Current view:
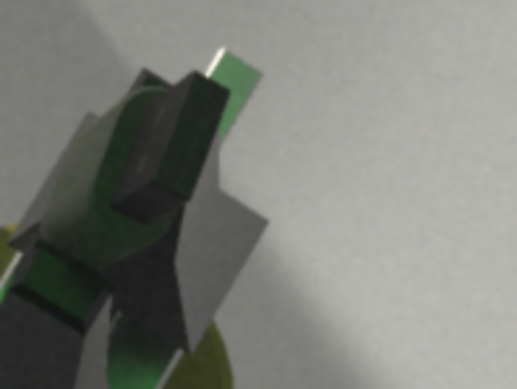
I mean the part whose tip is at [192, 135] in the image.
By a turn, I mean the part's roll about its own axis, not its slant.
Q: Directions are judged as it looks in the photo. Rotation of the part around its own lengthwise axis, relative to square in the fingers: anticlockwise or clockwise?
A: Anticlockwise
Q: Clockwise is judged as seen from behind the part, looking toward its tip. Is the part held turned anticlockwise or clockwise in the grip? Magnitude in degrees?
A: 11 deg clockwise
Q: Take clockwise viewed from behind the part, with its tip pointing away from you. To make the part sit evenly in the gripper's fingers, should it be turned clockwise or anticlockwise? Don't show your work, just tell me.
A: Anticlockwise
